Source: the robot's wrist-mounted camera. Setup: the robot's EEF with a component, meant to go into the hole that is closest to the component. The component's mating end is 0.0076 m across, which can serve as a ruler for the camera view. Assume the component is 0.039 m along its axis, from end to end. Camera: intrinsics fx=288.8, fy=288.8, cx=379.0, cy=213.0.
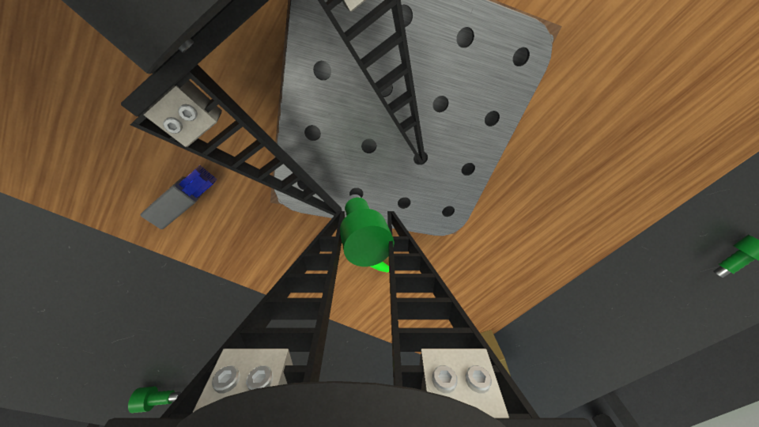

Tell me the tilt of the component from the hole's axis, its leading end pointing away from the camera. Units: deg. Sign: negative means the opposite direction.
+1.2

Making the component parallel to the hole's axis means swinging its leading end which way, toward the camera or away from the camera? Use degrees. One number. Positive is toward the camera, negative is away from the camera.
+1.2

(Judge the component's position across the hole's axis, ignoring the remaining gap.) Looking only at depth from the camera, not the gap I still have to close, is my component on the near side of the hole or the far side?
It's on the near side.

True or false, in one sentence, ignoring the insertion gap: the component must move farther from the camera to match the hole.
True, it must move farther from the camera.

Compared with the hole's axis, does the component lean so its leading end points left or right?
left

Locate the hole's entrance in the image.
(356, 193)

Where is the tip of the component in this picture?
(354, 200)

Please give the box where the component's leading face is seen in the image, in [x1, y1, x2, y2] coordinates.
[346, 194, 361, 207]

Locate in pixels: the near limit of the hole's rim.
(356, 187)

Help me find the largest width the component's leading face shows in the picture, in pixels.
15 px

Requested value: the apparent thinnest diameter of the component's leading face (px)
13 px

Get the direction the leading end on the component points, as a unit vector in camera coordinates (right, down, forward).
[-0.23, -0.52, 0.82]

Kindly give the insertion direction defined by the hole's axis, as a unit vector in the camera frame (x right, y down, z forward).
[-0.10, -0.55, 0.83]

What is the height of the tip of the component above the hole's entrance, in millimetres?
16 mm

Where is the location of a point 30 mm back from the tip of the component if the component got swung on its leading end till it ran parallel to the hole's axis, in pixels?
(355, 236)

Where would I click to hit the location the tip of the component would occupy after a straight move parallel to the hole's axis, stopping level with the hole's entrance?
(353, 186)

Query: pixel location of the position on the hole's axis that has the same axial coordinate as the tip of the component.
(357, 208)

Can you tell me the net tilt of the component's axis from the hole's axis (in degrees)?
7.7°
